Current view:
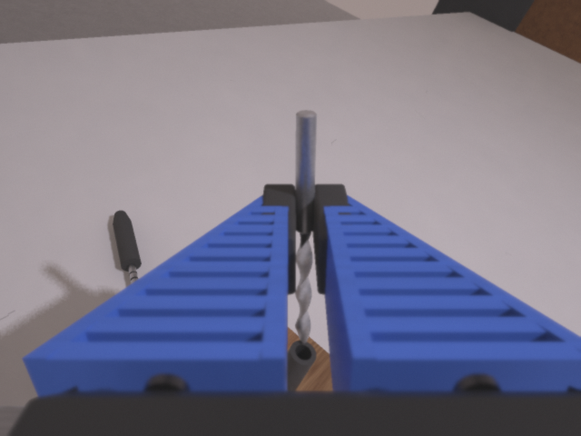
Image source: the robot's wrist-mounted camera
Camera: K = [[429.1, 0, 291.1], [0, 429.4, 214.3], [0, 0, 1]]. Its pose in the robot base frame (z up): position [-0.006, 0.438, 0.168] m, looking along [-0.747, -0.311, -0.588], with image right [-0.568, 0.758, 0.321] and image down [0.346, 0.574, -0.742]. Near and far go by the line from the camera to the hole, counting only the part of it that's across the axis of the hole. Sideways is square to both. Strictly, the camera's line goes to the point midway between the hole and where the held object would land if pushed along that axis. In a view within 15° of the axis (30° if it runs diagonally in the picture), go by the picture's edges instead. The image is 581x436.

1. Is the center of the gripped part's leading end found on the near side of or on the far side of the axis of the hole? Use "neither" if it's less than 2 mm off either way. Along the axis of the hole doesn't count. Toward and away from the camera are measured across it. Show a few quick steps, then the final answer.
Lower end at [302, 337], hole at [303, 352]
Gap along the axis ≈ 0.8 mm
Pushed straight in, it lands at [301, 339]
Its miss has a component of 10.2 px to the far side
Scale that way ≈ 2.68 px/mm
Offset = 10.2 / 2.68 = 3.8 mm
=> far side
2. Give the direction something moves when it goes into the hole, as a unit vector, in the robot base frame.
[0.00, 0.00, -1.00]
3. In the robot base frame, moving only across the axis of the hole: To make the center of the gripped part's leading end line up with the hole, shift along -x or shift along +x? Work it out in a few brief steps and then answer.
Move right ≈ 2.4 mm, along [-0.17, 0.98, 0.00]
Move to the far side ≈ -3.8 mm, along [-0.98, -0.17, 0.00]
x: 2.4 × -0.17 + -3.8 × -0.98 = 3.3 mm
=> +x
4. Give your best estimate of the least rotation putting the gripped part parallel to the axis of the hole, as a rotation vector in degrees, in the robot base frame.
[-21, -3, 0]
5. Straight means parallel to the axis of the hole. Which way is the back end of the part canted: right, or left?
It's canted left.
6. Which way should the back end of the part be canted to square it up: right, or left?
It should be canted right.
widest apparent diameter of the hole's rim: 18 px
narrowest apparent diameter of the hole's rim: 14 px
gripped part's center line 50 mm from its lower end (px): [305, 185]
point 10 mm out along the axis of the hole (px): [315, 332]
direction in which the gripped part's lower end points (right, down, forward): [0.00, 0.88, 0.48]
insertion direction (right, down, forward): [-0.32, 0.74, 0.59]
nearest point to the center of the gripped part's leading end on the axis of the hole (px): [304, 350]
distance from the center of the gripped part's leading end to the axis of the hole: 4.5 mm
